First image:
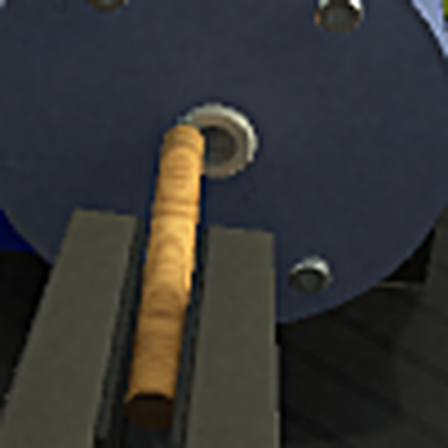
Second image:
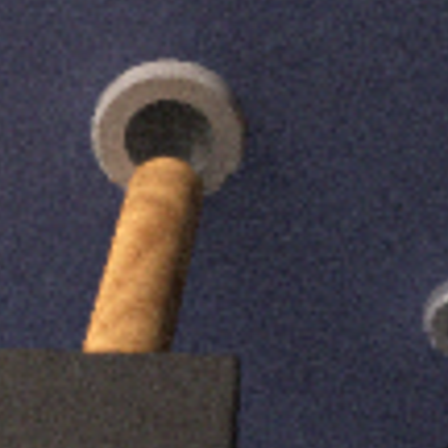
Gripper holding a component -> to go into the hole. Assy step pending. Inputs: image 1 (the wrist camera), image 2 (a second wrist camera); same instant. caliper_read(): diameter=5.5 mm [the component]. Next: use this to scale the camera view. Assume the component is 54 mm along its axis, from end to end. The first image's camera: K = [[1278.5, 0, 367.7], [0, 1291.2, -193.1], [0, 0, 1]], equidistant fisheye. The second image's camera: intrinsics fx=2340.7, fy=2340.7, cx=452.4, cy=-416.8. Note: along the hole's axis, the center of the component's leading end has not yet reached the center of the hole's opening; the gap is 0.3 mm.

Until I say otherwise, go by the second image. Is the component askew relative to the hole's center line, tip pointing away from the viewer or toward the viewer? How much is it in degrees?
1 degree away
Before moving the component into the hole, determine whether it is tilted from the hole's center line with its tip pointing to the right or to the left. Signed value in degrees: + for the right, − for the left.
3
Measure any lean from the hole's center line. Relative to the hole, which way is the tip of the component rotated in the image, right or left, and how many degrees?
Right, 3 degrees
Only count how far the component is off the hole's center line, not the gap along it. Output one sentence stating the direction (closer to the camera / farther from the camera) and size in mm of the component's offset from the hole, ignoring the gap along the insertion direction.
The component is 4.1 mm farther from the camera.
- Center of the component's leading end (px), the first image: [183, 143]
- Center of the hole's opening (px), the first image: [213, 145]
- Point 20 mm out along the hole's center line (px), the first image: [202, 234]
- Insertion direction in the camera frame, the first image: [-0.03, -0.31, 0.95]
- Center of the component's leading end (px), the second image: [166, 191]
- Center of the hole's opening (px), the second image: [169, 139]
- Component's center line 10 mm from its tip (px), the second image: [147, 270]
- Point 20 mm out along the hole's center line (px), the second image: [143, 308]
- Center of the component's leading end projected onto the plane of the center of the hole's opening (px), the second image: [167, 189]
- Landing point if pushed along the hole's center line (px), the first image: [183, 141]
